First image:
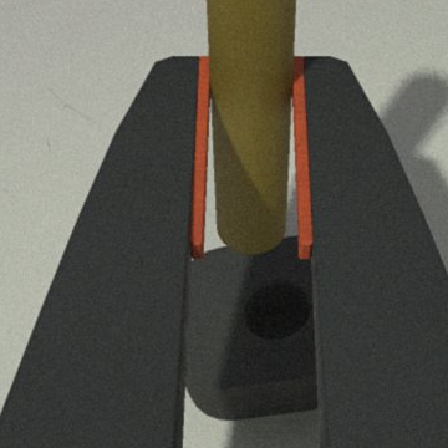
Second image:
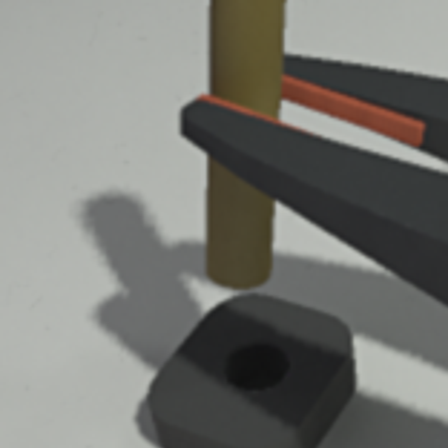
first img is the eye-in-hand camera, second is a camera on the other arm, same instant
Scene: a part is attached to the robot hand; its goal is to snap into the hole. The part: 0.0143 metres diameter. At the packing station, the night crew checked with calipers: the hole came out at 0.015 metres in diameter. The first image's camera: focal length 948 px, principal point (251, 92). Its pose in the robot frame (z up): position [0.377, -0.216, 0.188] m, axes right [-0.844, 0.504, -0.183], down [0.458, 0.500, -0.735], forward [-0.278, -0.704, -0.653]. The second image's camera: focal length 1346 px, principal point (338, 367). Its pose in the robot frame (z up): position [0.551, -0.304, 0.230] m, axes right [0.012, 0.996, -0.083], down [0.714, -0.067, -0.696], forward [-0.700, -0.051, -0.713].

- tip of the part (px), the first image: (251, 225)
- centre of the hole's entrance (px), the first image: (276, 309)
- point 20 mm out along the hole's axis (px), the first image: (260, 253)
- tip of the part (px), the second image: (238, 270)
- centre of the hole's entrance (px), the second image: (256, 365)
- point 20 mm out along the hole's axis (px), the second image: (245, 301)
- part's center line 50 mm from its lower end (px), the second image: (245, 53)
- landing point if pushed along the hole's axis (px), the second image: (255, 365)
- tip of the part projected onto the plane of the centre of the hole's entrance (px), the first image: (275, 308)
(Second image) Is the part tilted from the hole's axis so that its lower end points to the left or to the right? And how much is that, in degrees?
left, 10 degrees
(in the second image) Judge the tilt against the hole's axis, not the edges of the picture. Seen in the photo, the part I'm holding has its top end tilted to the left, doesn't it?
No
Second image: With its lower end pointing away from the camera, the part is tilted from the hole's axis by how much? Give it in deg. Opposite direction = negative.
-5
